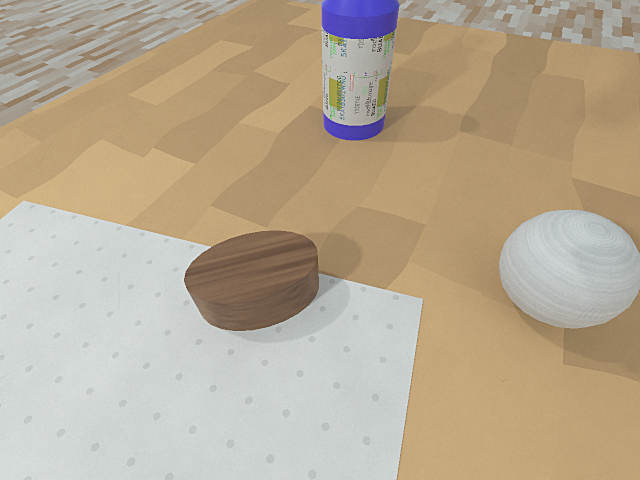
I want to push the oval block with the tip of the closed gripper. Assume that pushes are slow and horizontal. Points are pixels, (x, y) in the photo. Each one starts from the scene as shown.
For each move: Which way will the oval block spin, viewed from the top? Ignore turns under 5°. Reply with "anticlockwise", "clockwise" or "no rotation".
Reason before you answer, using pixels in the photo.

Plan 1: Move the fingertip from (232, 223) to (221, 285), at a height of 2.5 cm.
Center of mass: (257, 279)
Looking along the push, its line passes 1.7 cm right of the center of mass.
Pushing on the right turns it counterclockwise.
Answer: anticlockwise

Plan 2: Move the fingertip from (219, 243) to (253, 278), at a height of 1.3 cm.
Center of mass: (257, 279)
The line of the push goes through the center of mass.
That leaves almost no lever to turn it.
Answer: no rotation
